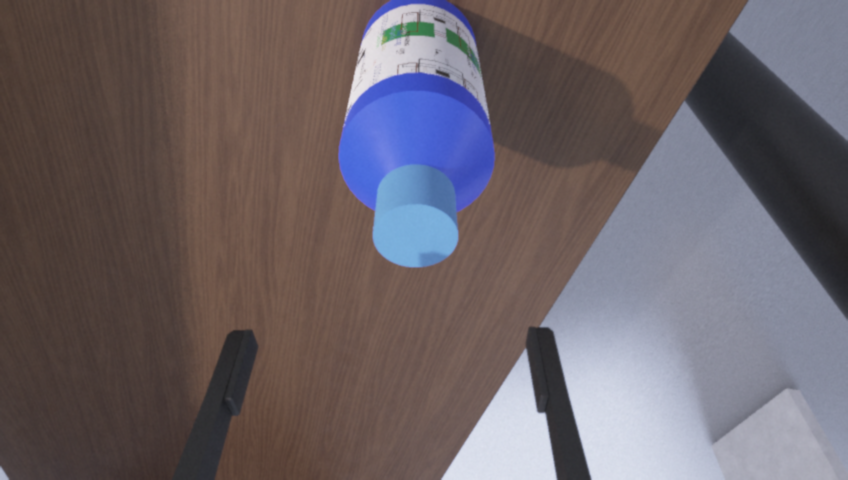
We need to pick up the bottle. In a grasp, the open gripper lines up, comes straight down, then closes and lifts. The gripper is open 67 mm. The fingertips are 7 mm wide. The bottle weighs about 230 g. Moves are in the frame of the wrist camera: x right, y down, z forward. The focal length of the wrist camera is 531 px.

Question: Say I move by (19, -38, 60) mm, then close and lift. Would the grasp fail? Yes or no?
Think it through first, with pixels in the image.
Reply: Open fingertips: (361, 200) and (547, 198)
Their height above the table: 123 mm
Way in: clear.
The fingers overlap it by 22 mm from their tips.
Width at the pads: 29 mm
Once gripped, the pads press on it head-on.
Weight: about 230 g
Center of mass: (417, 109), 1 mm horizontally from the middle of where it's gripped
The pads can hold that.
Answer: No
